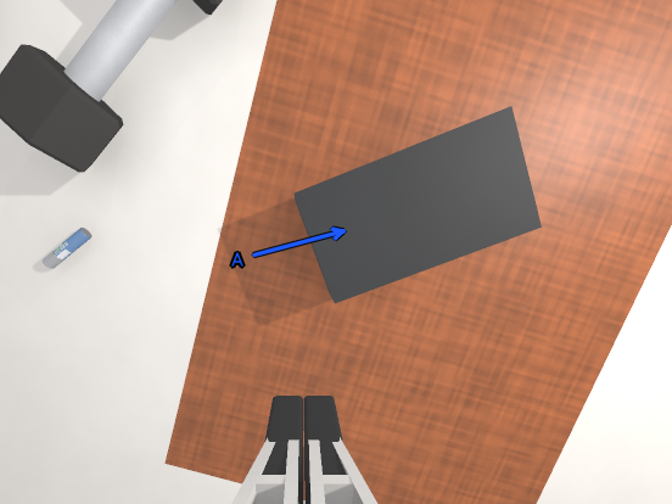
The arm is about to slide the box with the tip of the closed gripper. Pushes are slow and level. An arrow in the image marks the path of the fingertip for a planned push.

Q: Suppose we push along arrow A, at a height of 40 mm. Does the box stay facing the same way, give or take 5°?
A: Yes.
